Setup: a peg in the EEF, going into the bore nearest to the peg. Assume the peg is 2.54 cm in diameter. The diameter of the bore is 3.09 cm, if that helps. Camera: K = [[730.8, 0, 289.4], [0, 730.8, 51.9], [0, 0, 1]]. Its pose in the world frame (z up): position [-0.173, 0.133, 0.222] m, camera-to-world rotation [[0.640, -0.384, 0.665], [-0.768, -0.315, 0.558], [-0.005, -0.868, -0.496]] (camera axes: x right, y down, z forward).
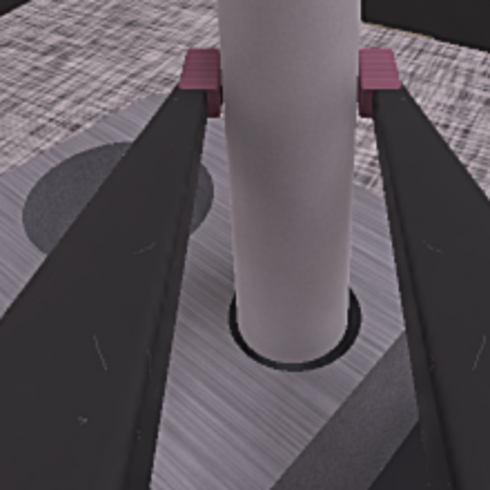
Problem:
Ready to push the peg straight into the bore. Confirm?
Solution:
Yes. It's lined up and straight, so push it straight in.

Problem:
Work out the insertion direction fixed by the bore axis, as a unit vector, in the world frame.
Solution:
[0.00, 0.00, -1.00]

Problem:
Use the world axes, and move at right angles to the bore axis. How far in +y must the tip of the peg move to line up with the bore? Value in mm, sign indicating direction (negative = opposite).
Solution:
0.1

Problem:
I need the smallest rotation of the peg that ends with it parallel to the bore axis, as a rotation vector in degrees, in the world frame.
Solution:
[0, 0, 0]

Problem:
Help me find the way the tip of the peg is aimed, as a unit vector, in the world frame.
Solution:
[0.00, 0.00, -1.00]

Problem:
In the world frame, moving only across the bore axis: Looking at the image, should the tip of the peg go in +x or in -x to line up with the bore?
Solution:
+x

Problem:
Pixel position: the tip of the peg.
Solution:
[292, 315]

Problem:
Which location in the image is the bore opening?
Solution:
[294, 313]

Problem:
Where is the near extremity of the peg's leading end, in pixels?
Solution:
[292, 363]

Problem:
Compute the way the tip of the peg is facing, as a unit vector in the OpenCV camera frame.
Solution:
[0.01, 0.87, 0.50]

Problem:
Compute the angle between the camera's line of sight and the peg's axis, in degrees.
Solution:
40.4

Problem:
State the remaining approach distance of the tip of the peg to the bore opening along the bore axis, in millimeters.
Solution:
0.2 mm
